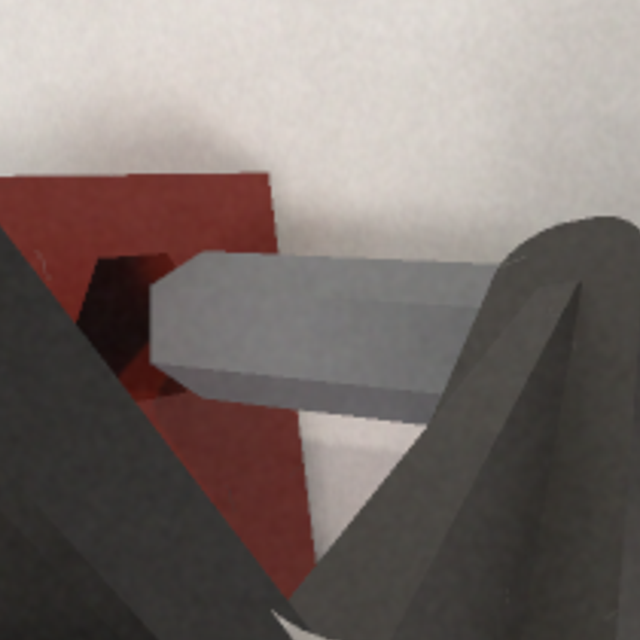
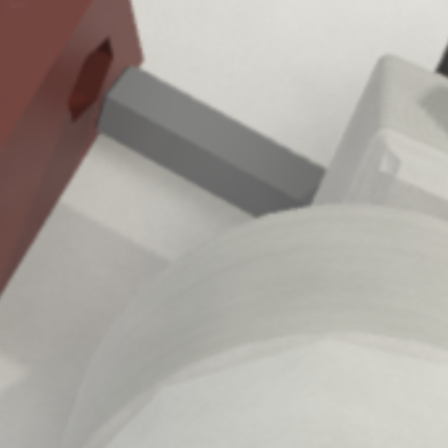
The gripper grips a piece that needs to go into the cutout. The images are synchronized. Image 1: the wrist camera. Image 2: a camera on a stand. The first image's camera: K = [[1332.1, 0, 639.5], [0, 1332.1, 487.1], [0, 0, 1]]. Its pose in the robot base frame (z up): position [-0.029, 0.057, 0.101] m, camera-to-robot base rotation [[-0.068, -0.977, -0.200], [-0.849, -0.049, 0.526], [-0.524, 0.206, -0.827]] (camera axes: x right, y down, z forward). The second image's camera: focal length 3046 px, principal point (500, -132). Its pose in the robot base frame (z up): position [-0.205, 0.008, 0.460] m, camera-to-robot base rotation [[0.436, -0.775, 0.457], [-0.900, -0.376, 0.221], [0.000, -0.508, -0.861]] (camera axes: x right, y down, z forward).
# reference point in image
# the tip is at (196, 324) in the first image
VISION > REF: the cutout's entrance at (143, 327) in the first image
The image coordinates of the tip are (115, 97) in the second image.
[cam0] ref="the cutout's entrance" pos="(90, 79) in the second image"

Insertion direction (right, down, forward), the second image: [-0.90, -0.38, 0.22]
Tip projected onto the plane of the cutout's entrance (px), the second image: (92, 87)
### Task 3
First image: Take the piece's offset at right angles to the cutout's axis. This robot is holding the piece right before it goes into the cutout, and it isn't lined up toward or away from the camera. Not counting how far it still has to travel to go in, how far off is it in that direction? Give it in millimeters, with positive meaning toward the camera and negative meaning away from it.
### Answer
-2.6 mm
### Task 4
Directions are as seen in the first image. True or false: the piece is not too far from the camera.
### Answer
False
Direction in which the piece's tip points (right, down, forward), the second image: [-0.87, -0.43, 0.25]
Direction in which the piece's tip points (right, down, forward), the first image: [-0.85, -0.12, 0.51]
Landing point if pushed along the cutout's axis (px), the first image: (165, 325)
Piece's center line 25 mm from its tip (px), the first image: (400, 341)
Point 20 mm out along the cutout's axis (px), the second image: (199, 128)
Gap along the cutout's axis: 4.3 mm
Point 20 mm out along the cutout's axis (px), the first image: (295, 324)
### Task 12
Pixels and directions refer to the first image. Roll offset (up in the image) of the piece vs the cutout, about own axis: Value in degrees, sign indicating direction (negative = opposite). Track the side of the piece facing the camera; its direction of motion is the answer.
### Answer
-24
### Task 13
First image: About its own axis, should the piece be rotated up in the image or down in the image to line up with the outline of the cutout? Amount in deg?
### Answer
Up, 24°
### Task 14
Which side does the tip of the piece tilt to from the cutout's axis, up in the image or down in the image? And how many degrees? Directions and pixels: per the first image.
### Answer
Up, 4°
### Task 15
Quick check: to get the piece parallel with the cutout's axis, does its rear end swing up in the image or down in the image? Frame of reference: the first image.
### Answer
Up
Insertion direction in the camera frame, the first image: [-0.85, -0.05, 0.53]
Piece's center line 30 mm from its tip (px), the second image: (272, 182)
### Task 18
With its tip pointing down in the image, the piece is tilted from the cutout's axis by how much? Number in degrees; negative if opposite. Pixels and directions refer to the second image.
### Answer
-4
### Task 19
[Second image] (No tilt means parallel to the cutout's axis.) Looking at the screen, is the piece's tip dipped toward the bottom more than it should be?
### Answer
No
